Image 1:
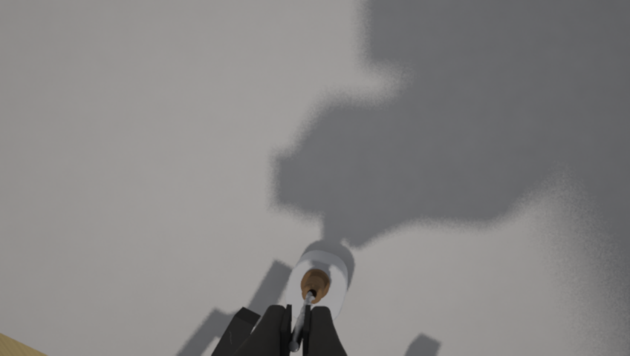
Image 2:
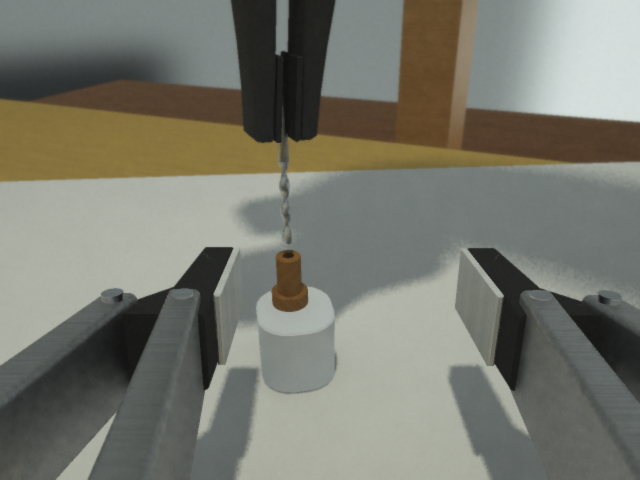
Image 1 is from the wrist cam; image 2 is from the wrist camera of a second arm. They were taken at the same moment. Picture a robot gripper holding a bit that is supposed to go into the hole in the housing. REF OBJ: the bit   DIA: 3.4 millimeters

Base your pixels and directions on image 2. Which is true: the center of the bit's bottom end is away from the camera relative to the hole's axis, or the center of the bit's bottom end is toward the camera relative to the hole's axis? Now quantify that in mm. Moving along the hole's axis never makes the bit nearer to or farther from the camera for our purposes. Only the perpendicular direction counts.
0 mm
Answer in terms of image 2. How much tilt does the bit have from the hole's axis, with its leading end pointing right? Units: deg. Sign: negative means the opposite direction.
0
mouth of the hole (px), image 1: [312, 294]
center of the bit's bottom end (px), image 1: [311, 295]
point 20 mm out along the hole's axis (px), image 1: [306, 309]
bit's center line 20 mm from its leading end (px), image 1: [305, 311]
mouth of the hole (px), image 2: [288, 255]
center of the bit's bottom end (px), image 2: [287, 242]
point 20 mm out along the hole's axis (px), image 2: [285, 198]
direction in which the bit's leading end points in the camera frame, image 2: [0.01, 0.89, 0.46]
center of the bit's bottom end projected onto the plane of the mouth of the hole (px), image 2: [287, 254]
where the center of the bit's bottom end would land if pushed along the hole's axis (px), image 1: [312, 292]
